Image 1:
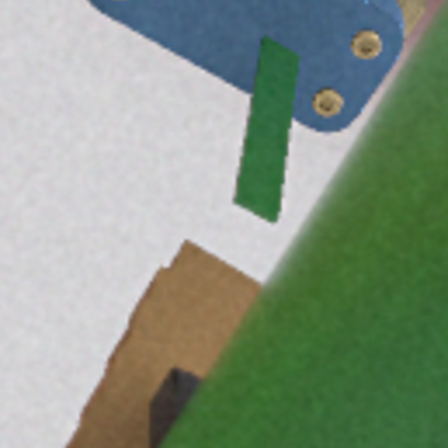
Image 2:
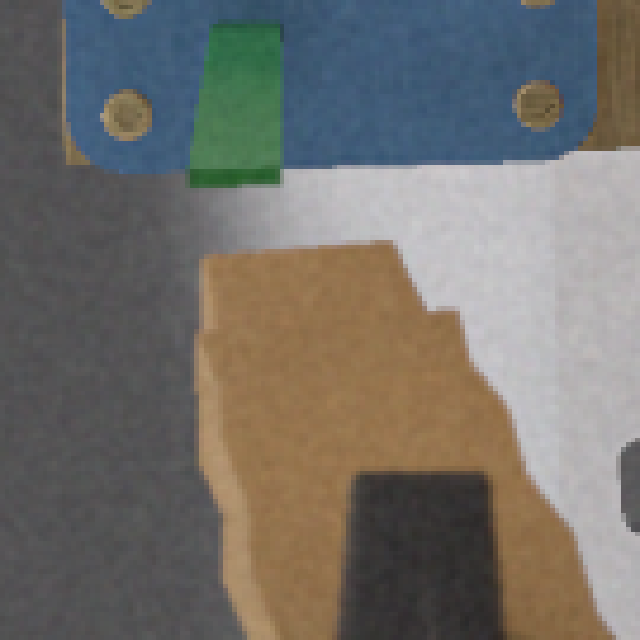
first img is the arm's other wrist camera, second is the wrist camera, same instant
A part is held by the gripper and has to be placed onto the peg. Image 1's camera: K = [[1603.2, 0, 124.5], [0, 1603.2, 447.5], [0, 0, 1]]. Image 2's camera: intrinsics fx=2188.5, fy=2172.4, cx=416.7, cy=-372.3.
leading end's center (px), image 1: [214, 282]
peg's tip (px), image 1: [255, 210]
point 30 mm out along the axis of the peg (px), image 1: [236, 341]
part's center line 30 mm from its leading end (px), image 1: [166, 399]
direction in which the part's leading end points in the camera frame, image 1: [0.21, -0.48, 0.85]
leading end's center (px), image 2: [299, 296]
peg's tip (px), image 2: [234, 178]
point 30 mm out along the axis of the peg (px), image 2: [222, 329]
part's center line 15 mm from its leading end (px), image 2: [341, 418]
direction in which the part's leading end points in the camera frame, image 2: [-0.19, -0.11, 0.97]
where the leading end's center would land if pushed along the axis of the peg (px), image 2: [296, 189]
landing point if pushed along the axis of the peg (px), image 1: [231, 189]
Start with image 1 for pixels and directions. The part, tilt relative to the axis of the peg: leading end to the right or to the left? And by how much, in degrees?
right, 5°
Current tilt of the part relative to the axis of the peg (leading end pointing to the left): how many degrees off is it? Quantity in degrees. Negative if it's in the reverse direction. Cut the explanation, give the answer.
-5
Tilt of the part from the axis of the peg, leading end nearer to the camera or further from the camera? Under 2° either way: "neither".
further
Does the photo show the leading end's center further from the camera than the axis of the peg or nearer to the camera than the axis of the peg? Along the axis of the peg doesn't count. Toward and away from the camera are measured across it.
nearer
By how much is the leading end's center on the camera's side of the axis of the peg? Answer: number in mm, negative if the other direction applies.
2.4
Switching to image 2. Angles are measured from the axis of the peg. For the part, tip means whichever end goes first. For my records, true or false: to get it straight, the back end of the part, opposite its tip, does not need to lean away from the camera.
True
